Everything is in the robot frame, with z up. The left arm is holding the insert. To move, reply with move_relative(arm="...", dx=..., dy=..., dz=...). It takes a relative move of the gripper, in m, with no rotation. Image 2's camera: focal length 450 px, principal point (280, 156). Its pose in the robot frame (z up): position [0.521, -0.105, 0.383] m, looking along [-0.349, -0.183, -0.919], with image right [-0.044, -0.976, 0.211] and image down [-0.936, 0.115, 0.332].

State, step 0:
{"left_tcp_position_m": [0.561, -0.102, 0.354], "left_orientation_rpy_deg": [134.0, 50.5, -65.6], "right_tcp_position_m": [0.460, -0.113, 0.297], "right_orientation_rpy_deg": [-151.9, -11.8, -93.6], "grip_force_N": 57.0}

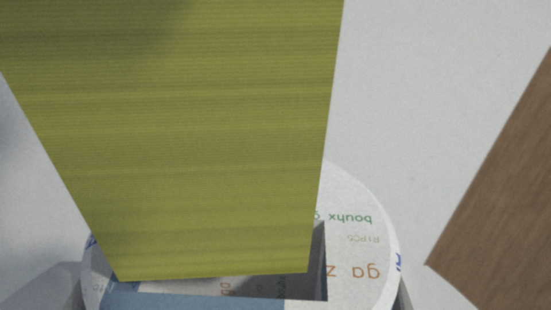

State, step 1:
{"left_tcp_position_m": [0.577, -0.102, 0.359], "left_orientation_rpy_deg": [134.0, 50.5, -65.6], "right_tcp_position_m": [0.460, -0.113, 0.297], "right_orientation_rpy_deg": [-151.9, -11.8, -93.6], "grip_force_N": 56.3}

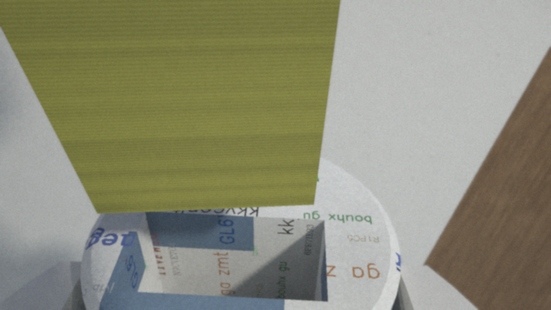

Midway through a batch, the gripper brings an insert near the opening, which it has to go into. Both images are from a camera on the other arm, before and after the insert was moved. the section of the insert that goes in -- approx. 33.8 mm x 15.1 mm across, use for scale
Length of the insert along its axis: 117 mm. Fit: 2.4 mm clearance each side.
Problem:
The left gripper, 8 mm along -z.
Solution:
move_relative(arm="left", dx=0.000, dy=0.000, dz=-0.008)
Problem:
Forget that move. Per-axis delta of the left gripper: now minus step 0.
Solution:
[0.016, 0.000, 0.005]
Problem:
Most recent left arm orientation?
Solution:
[134.0, 50.5, -65.6]
